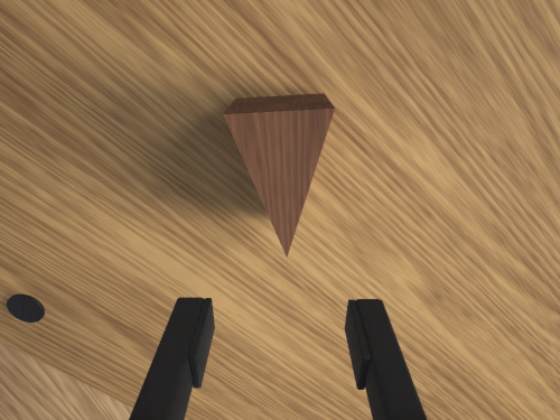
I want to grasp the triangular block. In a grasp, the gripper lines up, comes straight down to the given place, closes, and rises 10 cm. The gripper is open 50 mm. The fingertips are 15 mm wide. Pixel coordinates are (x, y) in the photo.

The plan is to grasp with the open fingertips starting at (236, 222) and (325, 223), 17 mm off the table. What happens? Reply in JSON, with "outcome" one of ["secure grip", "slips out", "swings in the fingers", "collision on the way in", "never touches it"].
{"outcome": "secure grip"}
